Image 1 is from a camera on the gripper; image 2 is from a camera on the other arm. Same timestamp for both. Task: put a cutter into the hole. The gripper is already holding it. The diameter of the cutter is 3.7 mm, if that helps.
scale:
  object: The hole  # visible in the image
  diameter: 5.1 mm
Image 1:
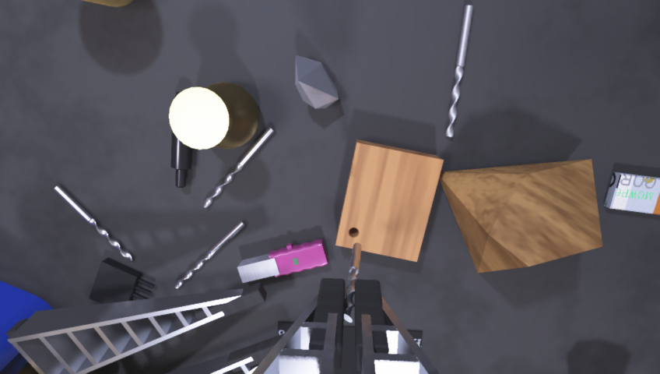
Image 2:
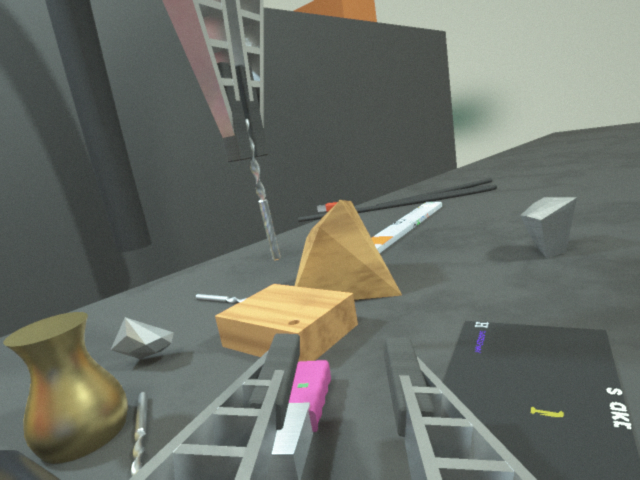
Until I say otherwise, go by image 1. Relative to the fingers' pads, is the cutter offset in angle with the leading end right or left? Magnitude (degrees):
right, 3°
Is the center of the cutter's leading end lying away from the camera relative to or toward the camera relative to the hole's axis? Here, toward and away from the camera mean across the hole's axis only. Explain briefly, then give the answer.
Image 1: leading end at x=357, y=246, hole at x=353, y=232
Image 2: leading end at x=276, y=258, hole at x=294, y=321
Let g be the gap along the axis, d the offset away from image 1's camera, and s the offset to the right in image 1
s ≈ 1.6 mm
In image 1 it looks 6.0 mm out along the axis: 0.32 g + 0.95 d - 0.01 s = 6.0
In image 2 it looks 27.8 mm out along the axis: 0.91 g - 0.22 d + 0.34 s = 27.8
Solving: g = 29.1 mm, d = -3.5 mm
So: toward
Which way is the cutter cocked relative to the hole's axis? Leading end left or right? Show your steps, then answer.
Leading end at x=357, y=246
50 mm back along its center line: x=349, y=302
If it were straight, that would be at x=358, y=303
The difference has a component of 9.2 px left
At about 3.18 px/mm, that's 9.2 / 3.18 = 2.9 mm
Its tail end leans asin(2.9 / 50) = 3° that way, so its leading end points right
So: right
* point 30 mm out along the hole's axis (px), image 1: x=353, y=254
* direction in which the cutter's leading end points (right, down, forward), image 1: [0.12, -0.21, 0.97]
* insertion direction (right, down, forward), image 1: [0.06, -0.22, 0.97]
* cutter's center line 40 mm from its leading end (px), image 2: x=254, y=167
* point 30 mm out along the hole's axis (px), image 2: x=281, y=257
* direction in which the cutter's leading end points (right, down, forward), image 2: [0.19, 0.94, 0.29]
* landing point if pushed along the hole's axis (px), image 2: x=288, y=319
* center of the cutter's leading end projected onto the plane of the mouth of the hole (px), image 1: x=356, y=225
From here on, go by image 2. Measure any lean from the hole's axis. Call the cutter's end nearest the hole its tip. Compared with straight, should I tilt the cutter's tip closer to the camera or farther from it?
Closer to the camera.
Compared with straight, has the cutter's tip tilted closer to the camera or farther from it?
Farther from the camera.
